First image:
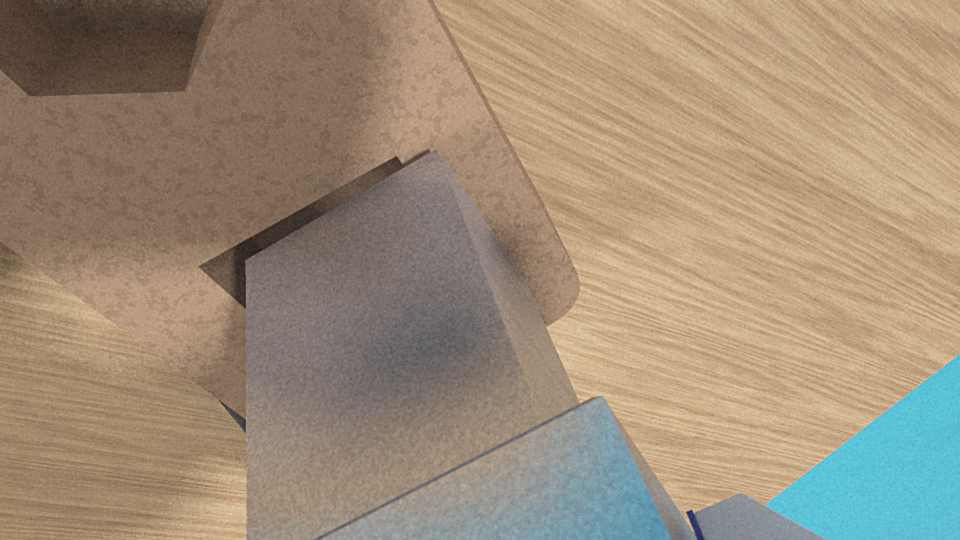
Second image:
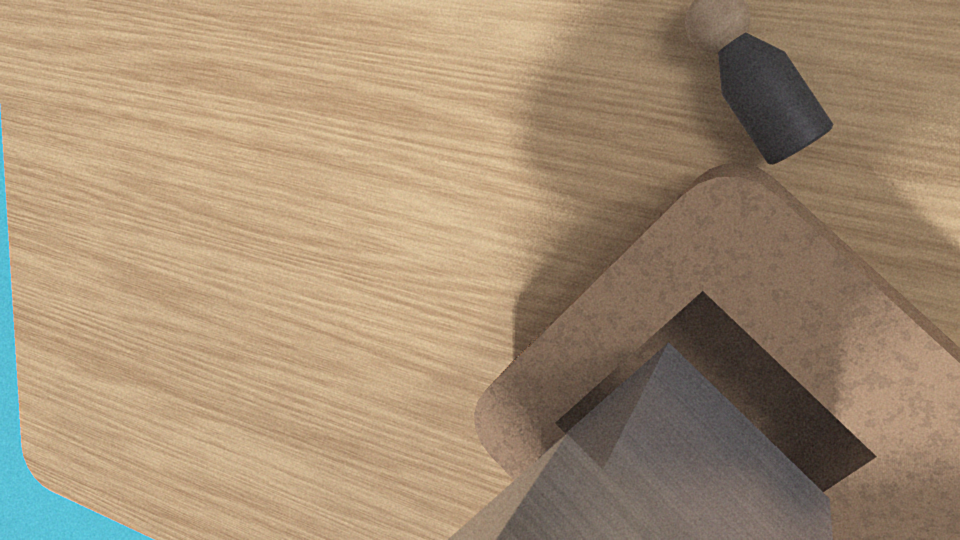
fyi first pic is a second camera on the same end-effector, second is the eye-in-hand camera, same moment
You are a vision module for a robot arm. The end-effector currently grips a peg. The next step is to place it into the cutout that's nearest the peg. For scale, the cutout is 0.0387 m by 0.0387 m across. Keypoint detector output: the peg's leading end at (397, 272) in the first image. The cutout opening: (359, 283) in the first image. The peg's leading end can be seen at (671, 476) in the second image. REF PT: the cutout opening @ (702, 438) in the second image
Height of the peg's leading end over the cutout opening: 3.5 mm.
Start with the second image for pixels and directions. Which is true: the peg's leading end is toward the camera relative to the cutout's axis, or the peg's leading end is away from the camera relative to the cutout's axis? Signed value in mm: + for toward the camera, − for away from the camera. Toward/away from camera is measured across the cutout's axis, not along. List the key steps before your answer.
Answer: The second image: tip at (671, 476), cutout at (702, 438)
The first image: tip at (397, 272), cutout at (359, 283)
Let g be the gap along the axis, d the offset away from the second image's camera, and s the offset to the right in the second image
s ≈ -3.8 mm
In the second image it looks 7.9 mm out along the axis: 0.45 g + 0.89 d + 0.03 s = 7.9
In the first image it looks -1.1 mm out along the axis: 0.66 g - 0.66 d - 0.35 s = -1.1
Solving: g = 3.5 mm, d = 7.2 mm
=> -7.2
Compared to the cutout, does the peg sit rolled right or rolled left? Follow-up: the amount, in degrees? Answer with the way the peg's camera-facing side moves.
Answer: left, 1 deg
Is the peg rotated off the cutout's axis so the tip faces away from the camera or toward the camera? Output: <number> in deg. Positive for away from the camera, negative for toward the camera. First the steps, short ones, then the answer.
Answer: Tip at (671, 476)
10 mm back along its center line: (661, 506)
If it were straight, that would be at (663, 506)
The difference has a component of 0.3 px away from the camera
At about 5.26 px/mm, that's 0.3 / 5.26 = 0.1 mm
Its rear end leans asin(0.1 / 10) = 1° that way, so its tip points toward the camera
=> -1
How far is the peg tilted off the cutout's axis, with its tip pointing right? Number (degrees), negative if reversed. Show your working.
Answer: Tip at (671, 476)
10 mm back along its center line: (661, 506)
If it were straight, that would be at (663, 506)
The difference has a component of 2.4 px left
At about 6.36 px/mm, that's 2.4 / 6.36 = 0.4 mm
Its rear end leans asin(0.4 / 10) = 2° that way, so its tip points right
=> 2
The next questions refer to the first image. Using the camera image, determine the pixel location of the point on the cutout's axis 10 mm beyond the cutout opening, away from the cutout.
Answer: (364, 322)
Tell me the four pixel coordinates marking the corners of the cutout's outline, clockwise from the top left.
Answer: (197, 266), (396, 155), (497, 298), (330, 383)
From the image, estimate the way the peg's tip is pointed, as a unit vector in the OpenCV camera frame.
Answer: [-0.25, -0.65, 0.72]
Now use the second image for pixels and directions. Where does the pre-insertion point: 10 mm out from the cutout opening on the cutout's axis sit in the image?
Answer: (697, 465)
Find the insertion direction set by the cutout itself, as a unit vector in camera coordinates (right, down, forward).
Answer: [0.37, -0.23, 0.90]
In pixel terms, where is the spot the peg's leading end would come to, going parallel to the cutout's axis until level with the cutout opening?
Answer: (673, 467)
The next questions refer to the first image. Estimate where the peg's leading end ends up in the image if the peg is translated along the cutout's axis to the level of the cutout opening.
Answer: (395, 260)
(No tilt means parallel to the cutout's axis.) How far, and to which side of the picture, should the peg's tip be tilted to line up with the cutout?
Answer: 2° to the right
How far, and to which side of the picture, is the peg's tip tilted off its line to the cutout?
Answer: 2° to the left
